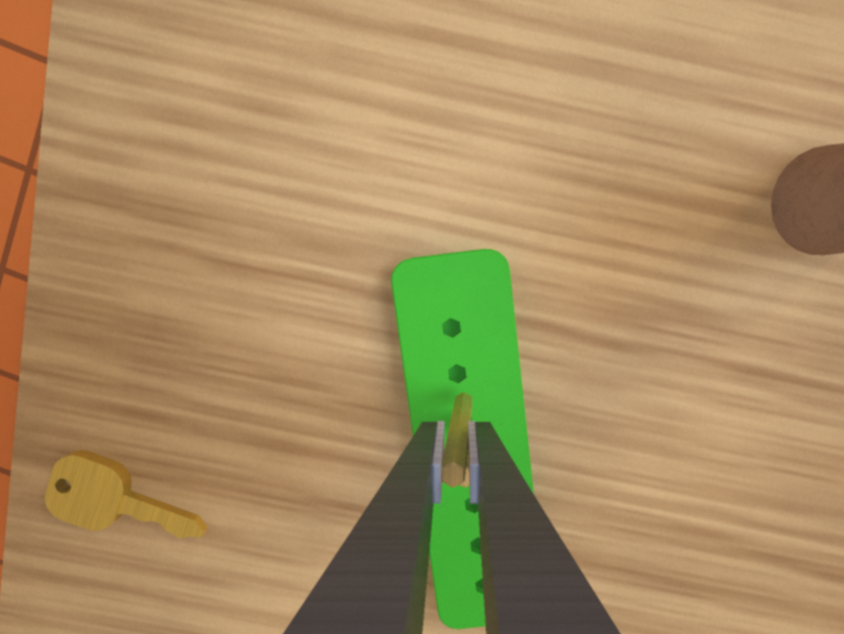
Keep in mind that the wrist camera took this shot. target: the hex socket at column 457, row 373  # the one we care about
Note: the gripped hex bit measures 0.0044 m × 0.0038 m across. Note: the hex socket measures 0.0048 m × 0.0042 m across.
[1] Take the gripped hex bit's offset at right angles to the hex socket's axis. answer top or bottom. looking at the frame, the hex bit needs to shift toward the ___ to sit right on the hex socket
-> top

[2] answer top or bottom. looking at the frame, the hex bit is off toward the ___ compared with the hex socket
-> bottom

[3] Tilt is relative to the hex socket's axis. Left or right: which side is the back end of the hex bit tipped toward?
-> Left

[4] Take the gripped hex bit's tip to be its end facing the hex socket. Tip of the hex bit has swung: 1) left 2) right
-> 2

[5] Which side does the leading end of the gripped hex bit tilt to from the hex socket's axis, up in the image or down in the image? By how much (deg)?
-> up, 1°

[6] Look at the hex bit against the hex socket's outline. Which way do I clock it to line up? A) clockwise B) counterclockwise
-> B

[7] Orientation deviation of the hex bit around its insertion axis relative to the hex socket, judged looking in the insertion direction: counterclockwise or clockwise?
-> clockwise

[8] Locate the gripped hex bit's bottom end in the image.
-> (463, 400)

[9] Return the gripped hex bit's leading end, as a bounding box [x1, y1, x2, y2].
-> [455, 391, 472, 409]

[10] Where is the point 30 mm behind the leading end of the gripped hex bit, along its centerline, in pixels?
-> (456, 452)

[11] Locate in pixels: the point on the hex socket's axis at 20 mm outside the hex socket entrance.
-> (457, 396)

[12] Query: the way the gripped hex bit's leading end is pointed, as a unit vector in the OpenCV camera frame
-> [0.05, -0.18, 0.98]

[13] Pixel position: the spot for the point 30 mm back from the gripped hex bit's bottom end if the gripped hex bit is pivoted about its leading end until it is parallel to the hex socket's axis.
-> (465, 448)

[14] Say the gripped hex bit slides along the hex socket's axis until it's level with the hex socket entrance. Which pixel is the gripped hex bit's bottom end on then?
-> (463, 393)

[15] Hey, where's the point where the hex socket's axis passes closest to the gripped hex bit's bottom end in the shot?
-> (457, 380)
